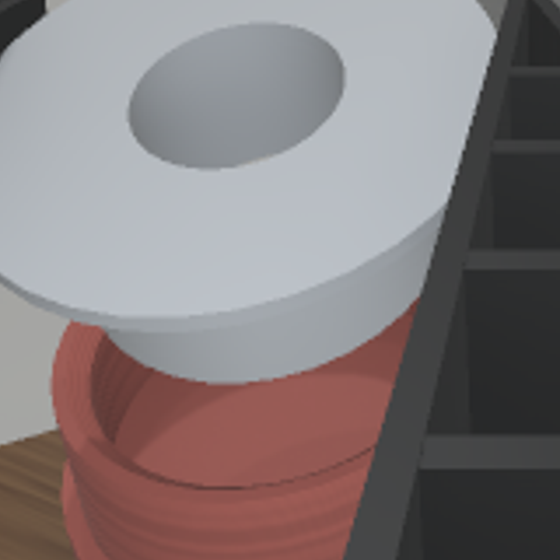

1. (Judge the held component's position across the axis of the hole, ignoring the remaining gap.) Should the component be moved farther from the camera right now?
Yes
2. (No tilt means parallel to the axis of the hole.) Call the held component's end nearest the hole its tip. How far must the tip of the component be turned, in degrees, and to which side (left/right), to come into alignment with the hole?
4 degrees, left
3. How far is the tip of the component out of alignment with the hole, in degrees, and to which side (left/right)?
4 degrees, right
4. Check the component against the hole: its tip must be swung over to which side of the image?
Left
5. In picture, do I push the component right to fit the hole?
No
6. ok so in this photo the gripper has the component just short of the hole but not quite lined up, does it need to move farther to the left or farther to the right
farther to the left
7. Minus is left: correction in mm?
-1.2 mm
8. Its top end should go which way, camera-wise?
Away from the camera.
